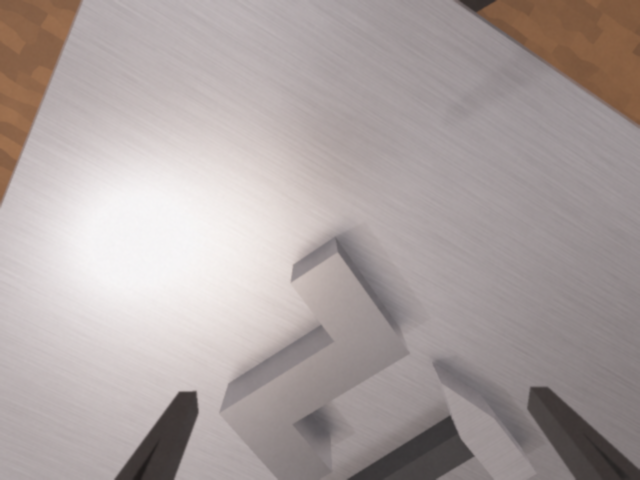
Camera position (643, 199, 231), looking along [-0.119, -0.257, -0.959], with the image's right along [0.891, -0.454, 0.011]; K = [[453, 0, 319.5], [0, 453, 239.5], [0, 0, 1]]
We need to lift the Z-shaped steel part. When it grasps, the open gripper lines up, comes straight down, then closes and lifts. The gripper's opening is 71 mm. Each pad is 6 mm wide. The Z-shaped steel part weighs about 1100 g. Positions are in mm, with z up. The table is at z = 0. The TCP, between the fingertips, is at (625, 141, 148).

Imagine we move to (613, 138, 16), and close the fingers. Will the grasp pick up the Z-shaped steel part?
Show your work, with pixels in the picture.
Open fingertips: (246, 250) and (388, 249)
Their height above the table: 16 mm
Way in: clear.
The fingers overlap it by 11 mm from their tips.
They meet a corner or a slope.
That's too steep for friction to hold.
Answer: No

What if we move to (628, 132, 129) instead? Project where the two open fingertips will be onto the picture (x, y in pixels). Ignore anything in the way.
(241, 379) and (516, 376)
